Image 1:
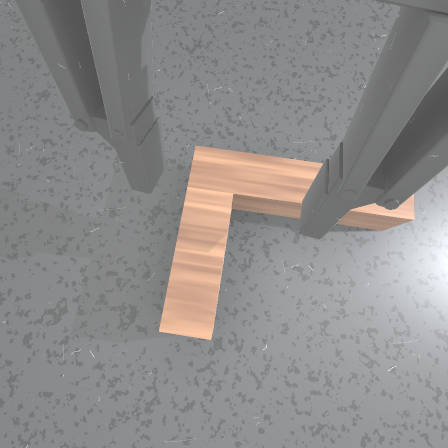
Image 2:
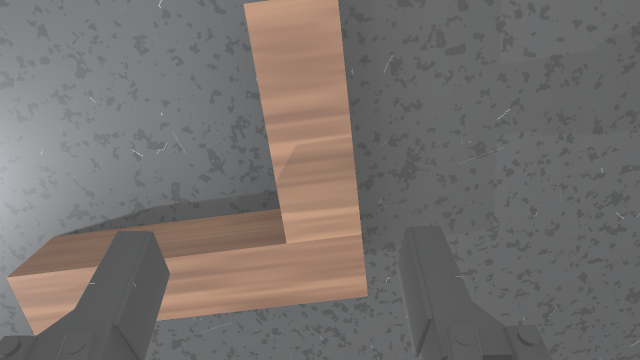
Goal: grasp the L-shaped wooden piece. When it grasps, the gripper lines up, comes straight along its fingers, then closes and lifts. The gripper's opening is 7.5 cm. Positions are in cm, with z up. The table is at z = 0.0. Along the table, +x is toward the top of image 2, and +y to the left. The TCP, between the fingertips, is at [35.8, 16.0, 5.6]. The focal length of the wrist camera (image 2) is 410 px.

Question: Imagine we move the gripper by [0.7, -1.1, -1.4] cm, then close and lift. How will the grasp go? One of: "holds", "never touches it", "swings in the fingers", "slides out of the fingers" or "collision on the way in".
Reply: never touches it

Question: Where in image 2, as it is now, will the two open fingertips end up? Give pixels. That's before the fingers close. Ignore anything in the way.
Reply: [205, 211] and [425, 208]

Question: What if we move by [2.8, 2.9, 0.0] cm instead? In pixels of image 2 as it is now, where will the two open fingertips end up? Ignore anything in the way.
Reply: [47, 171] and [308, 167]

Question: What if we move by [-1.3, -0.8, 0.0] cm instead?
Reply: [194, 288] and [423, 283]

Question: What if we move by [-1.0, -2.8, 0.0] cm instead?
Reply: [253, 279] and [483, 274]

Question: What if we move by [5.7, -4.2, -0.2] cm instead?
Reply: [292, 65] and [568, 63]

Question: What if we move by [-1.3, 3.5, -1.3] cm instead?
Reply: [78, 265] and [291, 261]
